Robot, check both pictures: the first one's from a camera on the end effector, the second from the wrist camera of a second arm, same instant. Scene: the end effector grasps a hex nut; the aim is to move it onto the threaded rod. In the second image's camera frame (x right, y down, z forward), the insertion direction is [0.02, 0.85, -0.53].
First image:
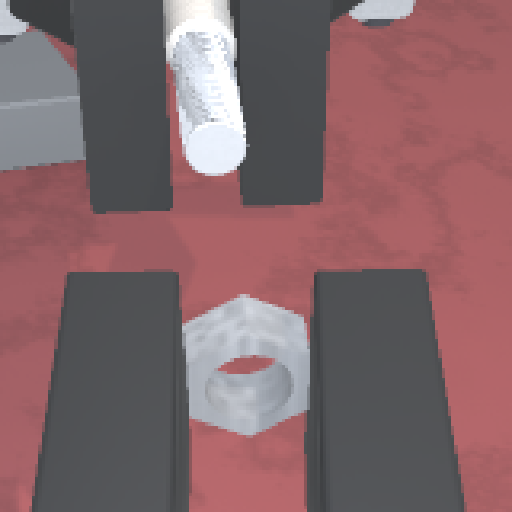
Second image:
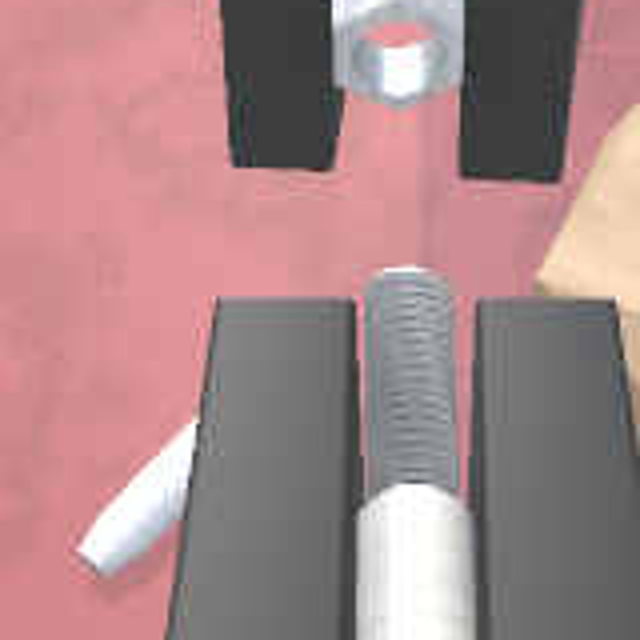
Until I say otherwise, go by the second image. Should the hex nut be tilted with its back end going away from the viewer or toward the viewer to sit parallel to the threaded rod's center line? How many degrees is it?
toward, 3 degrees

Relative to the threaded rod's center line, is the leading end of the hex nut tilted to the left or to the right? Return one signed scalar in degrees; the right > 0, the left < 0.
0

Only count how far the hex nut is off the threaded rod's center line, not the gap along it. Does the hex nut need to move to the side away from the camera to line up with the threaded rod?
No

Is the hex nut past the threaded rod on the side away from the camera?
Yes
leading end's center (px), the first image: (243, 343)
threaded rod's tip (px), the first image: (215, 149)
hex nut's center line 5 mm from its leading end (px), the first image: (249, 387)
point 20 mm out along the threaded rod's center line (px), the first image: (236, 286)
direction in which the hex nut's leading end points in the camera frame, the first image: [-0.09, -0.73, 0.68]
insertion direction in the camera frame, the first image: [-0.09, -0.70, 0.71]
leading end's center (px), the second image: (398, 58)
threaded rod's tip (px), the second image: (407, 293)
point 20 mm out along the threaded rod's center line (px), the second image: (401, 75)
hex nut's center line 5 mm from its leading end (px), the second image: (397, 13)
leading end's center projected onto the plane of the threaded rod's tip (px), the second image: (405, 316)
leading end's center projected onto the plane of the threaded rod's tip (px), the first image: (217, 172)
